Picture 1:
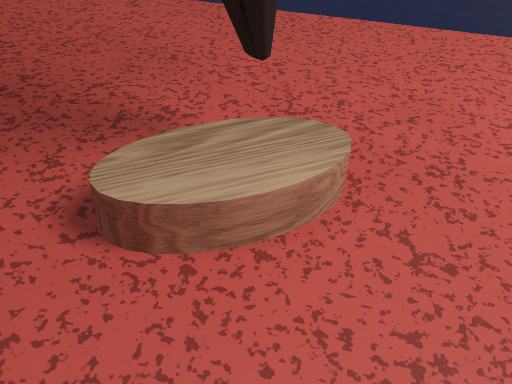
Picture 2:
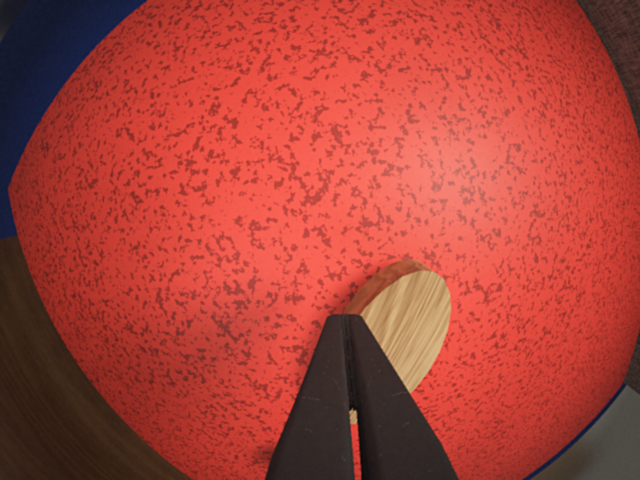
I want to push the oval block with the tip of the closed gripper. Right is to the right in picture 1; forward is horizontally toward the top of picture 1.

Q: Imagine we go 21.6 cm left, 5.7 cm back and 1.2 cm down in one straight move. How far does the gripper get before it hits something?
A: All the way
